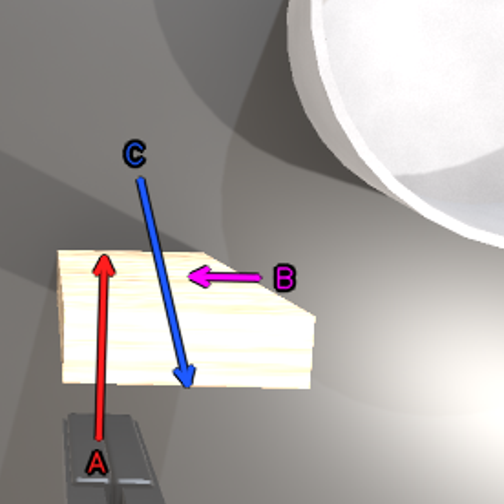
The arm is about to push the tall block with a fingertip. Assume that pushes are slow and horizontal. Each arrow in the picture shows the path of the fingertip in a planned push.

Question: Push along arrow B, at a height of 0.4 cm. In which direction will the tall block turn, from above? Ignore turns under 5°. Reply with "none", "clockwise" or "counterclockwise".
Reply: none
